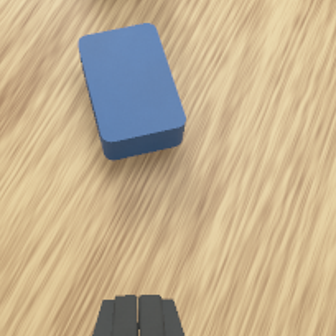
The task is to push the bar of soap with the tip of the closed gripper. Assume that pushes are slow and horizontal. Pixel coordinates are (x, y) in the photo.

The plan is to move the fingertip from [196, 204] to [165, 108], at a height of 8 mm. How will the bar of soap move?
It slides, and turns counterclockwise by about 10° (seen from above).
